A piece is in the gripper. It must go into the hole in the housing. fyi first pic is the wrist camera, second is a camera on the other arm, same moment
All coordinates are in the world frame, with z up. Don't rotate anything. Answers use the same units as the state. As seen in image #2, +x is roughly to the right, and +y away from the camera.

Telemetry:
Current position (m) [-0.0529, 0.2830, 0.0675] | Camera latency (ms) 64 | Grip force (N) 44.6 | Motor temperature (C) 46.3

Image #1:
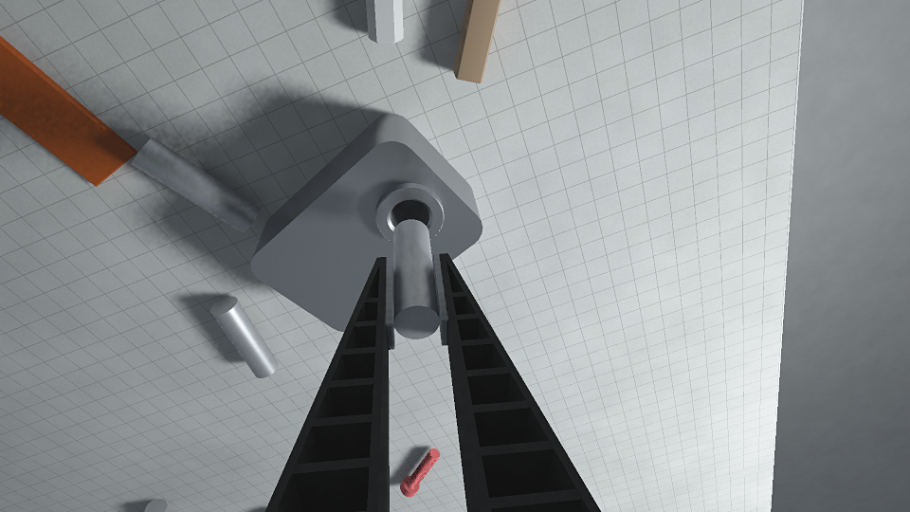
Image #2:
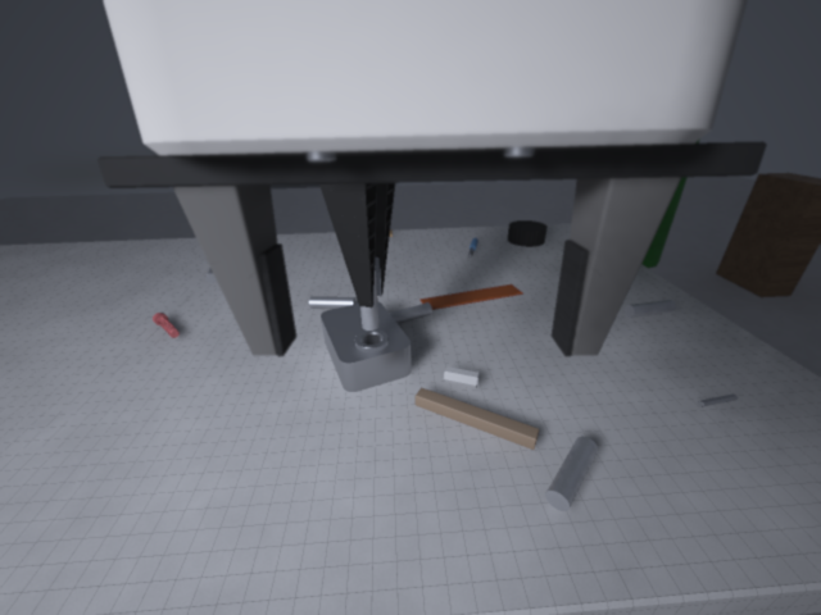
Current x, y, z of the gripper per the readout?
[-0.0529, 0.2830, 0.0675]
